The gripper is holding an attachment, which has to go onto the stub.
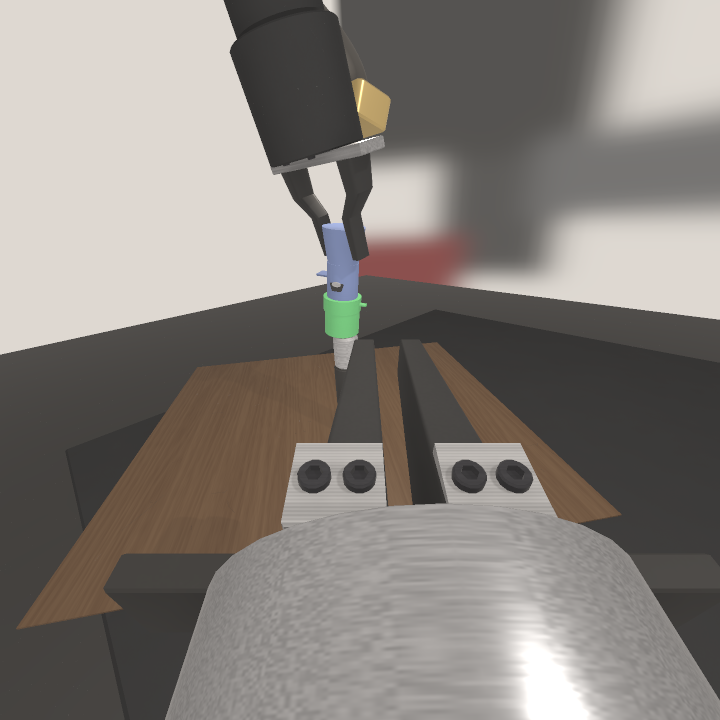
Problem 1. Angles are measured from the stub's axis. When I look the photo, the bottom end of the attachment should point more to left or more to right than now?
right
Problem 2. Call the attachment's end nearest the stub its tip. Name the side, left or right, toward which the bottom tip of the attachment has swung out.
left
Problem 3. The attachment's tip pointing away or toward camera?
away
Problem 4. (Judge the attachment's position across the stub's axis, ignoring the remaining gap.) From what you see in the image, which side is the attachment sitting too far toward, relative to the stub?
The left
